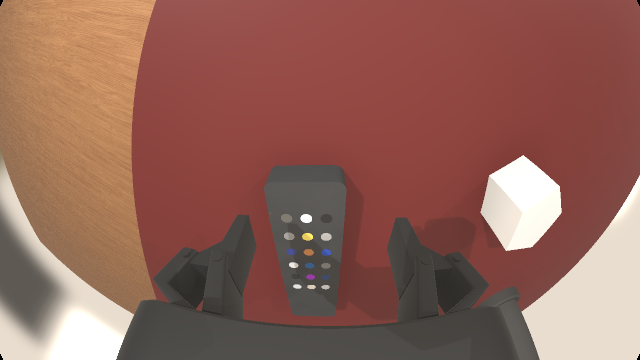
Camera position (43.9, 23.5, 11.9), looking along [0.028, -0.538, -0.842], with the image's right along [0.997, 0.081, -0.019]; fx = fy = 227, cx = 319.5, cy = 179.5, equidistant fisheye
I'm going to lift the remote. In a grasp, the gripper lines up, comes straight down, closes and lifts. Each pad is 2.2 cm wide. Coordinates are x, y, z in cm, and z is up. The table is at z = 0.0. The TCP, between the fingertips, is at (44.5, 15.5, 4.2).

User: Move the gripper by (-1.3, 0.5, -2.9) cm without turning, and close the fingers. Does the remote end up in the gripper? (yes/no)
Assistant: yes
